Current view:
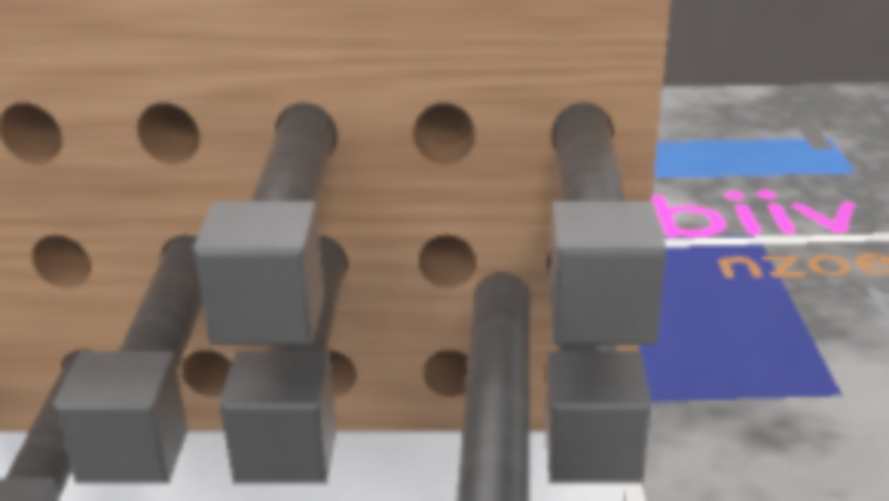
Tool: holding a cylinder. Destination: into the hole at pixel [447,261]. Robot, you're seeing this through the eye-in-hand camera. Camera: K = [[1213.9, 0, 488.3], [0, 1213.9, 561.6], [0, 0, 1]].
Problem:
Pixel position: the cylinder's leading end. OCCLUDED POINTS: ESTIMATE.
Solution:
(502, 296)
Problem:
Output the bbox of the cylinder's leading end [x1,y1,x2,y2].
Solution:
[479, 274, 525, 317]
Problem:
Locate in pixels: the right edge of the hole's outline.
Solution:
(476, 262)
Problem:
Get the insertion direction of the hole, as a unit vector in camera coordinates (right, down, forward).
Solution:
[0.00, -0.64, 0.77]
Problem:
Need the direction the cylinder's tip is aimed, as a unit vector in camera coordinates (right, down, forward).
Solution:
[0.03, -0.62, 0.78]
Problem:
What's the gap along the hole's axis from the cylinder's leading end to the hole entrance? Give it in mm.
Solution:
15.4 mm
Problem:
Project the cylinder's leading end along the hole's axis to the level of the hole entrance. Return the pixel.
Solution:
(501, 241)
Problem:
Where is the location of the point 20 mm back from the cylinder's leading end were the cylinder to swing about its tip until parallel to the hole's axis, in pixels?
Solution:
(503, 381)
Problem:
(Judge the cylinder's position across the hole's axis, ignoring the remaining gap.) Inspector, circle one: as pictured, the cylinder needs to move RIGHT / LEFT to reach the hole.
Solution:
Left
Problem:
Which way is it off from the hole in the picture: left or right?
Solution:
Right
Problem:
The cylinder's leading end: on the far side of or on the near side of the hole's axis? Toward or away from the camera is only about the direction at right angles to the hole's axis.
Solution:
near side
